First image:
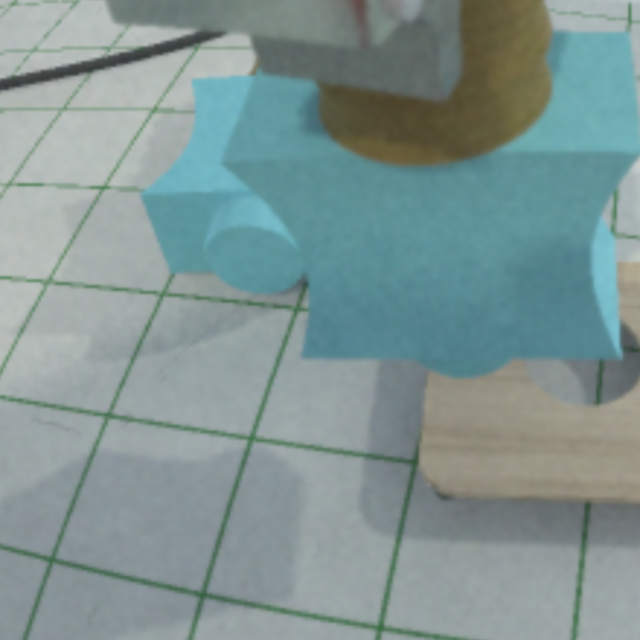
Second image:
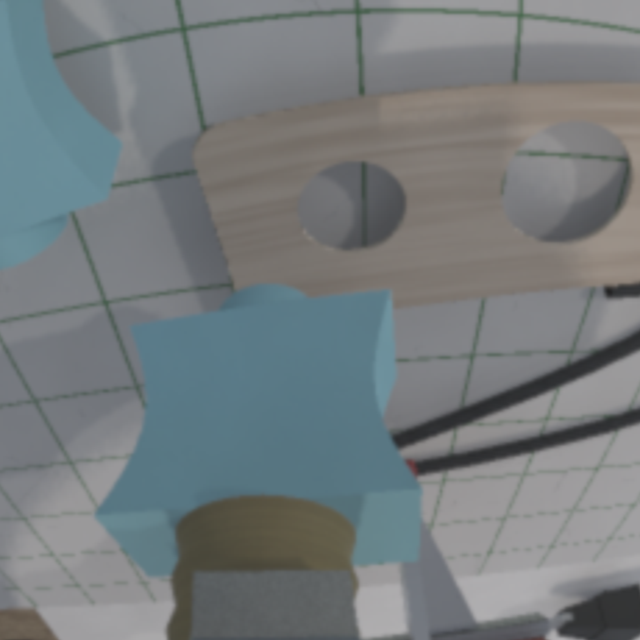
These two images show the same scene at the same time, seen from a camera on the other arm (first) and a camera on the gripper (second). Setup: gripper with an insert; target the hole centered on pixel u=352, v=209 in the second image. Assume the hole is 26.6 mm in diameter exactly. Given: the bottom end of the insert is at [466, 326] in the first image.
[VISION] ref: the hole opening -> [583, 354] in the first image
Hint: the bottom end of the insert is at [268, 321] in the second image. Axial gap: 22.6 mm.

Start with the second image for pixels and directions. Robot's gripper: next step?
Tilt the insert's back end 4.0° right, pivoting on its tip. Shift the insert 24.1 mm right and 11.8 mm to the near side. Then guide it straight in.
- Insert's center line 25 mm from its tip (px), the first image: [453, 234]
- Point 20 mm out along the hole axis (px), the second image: [367, 256]
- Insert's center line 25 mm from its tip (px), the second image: [267, 407]
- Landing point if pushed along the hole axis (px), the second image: [263, 263]
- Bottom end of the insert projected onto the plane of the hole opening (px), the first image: [468, 394]
